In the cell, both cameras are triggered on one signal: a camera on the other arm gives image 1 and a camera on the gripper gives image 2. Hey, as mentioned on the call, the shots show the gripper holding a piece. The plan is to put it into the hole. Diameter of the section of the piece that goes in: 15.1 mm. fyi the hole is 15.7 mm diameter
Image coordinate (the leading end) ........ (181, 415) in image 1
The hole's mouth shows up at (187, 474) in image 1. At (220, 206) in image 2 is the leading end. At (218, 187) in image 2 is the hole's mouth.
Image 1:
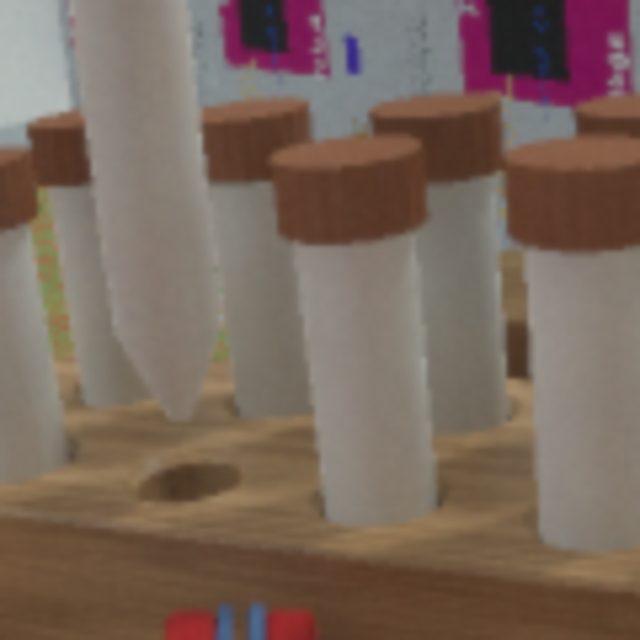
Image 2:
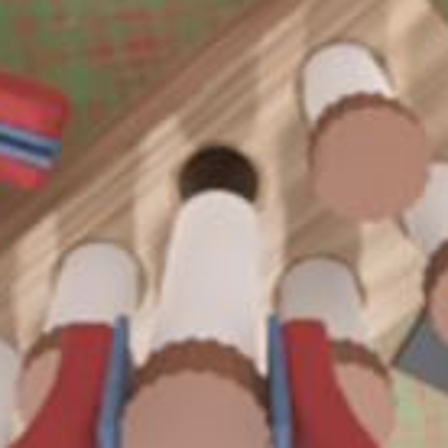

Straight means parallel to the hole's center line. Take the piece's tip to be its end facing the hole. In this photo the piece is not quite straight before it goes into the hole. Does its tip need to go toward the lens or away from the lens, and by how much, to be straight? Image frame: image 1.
Toward the lens, 2°

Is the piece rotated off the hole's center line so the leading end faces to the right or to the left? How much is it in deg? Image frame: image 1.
1° left
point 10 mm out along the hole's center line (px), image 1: (177, 410)
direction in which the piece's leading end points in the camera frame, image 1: [0.07, 0.89, 0.45]
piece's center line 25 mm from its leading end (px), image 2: (214, 257)
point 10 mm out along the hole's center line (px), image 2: (219, 205)
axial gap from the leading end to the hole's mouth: 9.0 mm
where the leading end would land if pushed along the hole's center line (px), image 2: (220, 190)
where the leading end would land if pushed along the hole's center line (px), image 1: (190, 473)
